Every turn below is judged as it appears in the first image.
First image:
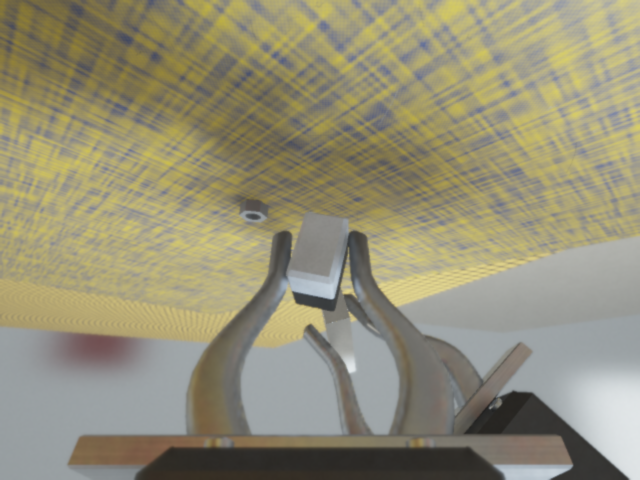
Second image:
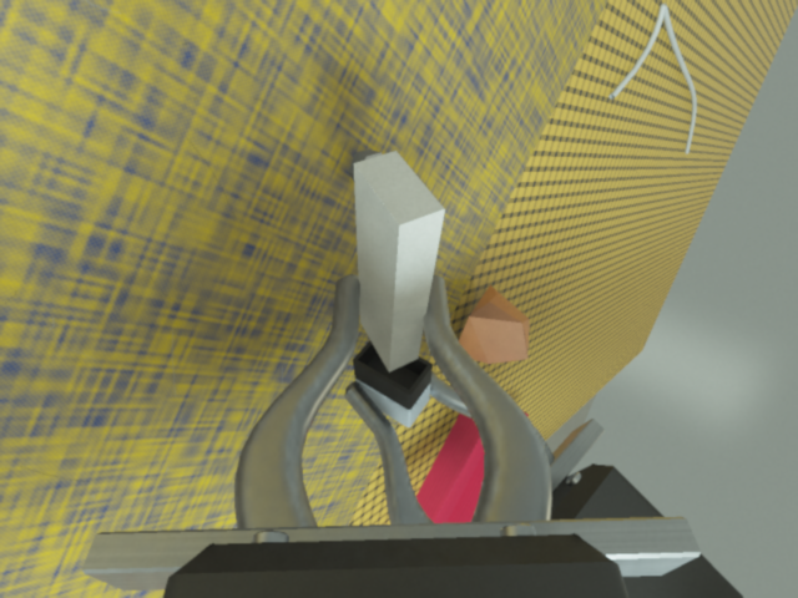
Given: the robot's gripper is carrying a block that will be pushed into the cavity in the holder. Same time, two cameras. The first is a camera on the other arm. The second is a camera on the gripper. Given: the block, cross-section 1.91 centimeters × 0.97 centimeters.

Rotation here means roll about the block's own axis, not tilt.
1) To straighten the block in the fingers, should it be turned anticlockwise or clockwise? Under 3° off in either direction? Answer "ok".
anticlockwise
